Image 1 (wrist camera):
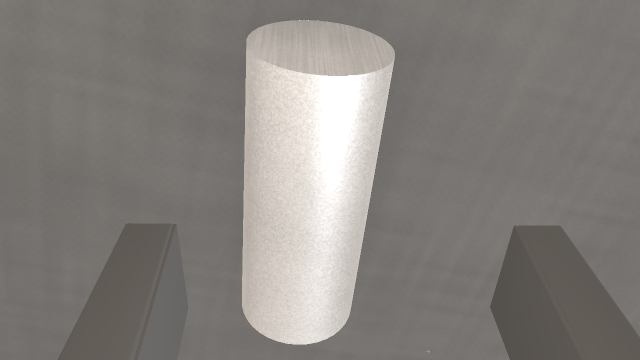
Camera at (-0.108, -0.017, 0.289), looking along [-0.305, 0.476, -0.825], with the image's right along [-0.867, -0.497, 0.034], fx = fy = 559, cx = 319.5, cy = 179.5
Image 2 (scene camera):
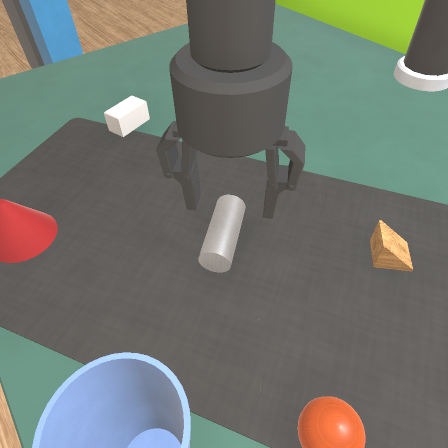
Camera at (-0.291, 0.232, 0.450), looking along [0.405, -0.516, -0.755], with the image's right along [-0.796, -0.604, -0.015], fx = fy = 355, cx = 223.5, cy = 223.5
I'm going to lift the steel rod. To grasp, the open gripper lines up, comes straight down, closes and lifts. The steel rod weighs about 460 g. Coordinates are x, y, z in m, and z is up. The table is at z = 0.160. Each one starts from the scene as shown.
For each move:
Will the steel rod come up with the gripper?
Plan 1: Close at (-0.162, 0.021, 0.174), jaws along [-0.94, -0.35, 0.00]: No.
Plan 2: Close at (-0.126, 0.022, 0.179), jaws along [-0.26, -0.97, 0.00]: No.
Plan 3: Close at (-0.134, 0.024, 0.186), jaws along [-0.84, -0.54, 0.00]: No.
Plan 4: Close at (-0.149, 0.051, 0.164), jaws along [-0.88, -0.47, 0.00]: Yes.
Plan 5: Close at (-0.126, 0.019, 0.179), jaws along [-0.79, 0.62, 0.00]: No.
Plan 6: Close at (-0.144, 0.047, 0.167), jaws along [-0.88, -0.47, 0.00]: Yes.
